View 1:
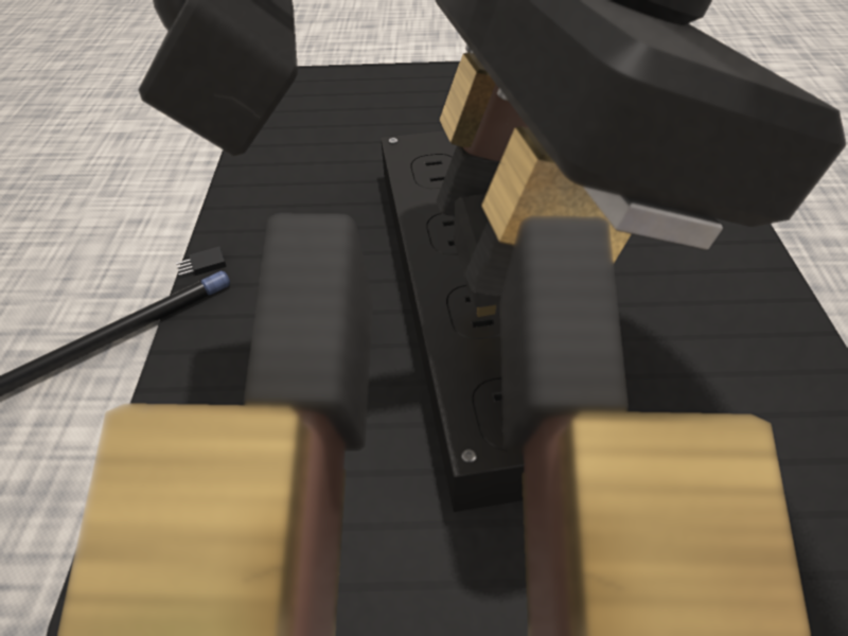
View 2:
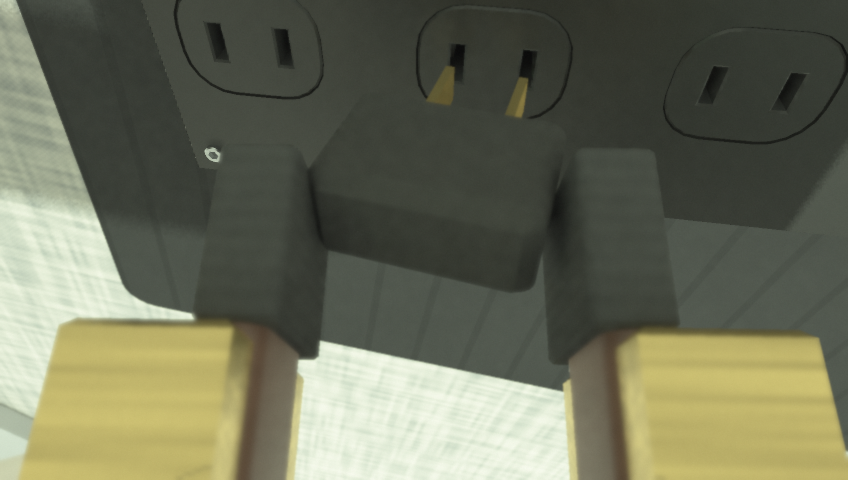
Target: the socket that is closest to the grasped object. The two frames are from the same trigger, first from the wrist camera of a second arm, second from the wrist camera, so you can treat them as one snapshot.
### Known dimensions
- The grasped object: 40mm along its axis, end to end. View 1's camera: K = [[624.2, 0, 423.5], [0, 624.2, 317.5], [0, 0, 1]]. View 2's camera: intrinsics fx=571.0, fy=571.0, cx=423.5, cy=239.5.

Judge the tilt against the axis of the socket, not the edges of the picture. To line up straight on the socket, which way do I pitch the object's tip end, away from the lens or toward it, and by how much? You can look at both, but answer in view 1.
Toward the lens, 9°

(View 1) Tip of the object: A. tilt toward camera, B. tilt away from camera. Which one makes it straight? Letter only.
A

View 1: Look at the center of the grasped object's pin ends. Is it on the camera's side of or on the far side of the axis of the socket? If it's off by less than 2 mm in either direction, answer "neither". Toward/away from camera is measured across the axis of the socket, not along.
neither

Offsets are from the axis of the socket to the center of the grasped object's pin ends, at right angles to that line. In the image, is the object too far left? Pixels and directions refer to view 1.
No

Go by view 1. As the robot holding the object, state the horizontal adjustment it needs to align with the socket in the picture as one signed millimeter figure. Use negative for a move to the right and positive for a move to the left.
+0.7 mm

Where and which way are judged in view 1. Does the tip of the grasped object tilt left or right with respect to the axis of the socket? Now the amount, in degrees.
1° left

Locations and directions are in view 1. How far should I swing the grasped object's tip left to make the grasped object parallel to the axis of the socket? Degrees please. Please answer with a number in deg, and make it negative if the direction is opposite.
-1
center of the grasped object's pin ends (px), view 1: (481, 299)
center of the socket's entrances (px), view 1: (478, 310)
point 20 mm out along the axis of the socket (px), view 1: (481, 270)
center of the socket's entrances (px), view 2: (491, 67)
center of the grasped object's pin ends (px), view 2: (485, 87)
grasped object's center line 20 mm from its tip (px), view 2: (455, 154)
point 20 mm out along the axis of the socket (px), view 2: (484, 133)
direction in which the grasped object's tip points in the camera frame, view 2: [0.30, -0.68, 0.67]
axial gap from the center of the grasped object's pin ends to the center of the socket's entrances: 6.0 mm
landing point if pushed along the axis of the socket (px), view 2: (487, 69)
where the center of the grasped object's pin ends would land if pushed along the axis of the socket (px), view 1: (480, 311)
